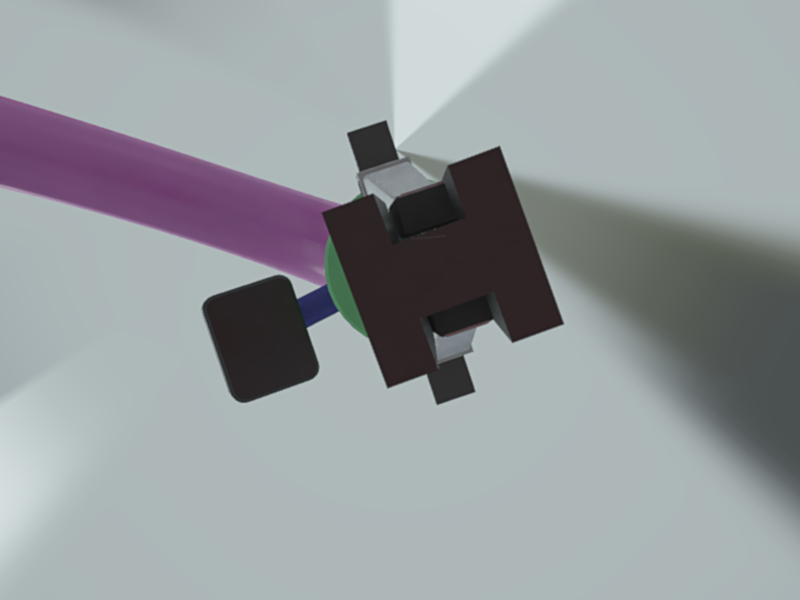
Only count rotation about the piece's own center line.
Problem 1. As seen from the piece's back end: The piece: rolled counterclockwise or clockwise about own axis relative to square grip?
clockwise
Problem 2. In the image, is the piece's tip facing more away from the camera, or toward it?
toward
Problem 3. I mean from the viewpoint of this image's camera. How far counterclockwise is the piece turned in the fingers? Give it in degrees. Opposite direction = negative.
2
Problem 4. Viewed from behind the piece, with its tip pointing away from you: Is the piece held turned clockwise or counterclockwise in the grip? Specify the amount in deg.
clockwise, 2 degrees
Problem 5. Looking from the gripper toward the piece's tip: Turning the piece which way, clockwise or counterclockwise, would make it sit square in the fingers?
counterclockwise
